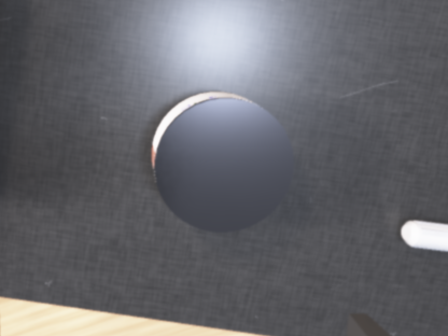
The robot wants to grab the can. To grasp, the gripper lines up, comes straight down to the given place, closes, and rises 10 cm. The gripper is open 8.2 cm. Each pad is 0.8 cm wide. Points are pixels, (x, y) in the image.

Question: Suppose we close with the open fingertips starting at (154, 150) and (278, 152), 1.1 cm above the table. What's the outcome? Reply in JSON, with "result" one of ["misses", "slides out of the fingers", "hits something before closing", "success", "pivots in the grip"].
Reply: {"result": "hits something before closing"}
